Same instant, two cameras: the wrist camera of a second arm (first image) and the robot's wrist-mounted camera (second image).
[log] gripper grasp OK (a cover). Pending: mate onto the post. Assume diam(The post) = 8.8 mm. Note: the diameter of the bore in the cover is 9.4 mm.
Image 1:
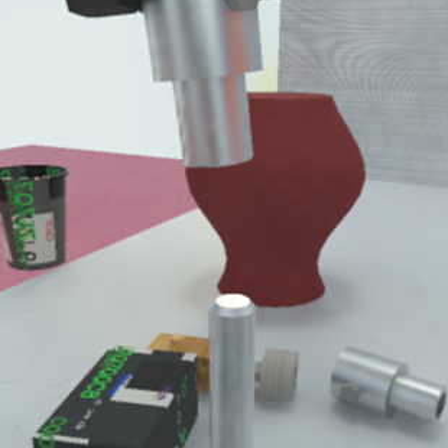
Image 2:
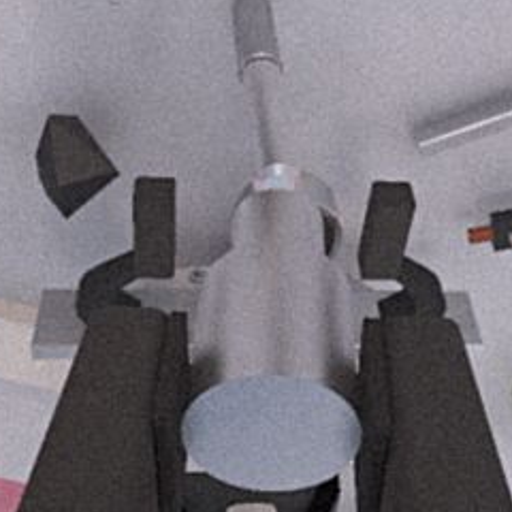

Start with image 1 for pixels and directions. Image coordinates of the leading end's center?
[218, 161]
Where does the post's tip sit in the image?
[232, 300]
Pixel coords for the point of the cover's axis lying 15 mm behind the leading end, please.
[208, 77]
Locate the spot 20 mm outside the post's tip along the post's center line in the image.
[233, 193]
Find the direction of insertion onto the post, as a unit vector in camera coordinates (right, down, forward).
[-0.01, 0.93, 0.37]
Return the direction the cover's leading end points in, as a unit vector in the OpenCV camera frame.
[0.10, 0.93, 0.36]
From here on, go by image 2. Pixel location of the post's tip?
[278, 188]
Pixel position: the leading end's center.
[277, 223]
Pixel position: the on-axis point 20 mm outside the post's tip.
[290, 266]
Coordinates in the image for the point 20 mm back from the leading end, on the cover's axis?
[274, 326]
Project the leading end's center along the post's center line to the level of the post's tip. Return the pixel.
[264, 132]
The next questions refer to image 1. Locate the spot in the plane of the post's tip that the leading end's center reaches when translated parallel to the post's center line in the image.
[218, 277]
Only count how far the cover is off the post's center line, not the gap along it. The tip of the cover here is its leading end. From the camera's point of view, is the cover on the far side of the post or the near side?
The far side
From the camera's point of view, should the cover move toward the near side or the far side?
Toward the near side.
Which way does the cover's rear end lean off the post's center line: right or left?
left
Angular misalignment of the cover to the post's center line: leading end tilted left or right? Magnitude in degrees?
7° right
